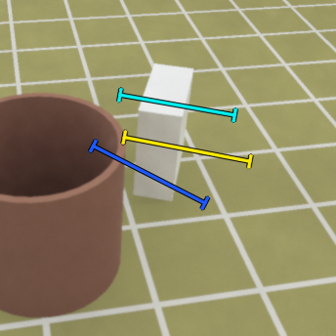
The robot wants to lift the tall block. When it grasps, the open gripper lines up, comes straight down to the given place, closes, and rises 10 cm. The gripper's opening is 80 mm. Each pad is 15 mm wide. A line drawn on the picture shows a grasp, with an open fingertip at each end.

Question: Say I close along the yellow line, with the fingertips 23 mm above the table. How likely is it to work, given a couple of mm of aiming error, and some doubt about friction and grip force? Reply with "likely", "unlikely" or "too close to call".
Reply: likely
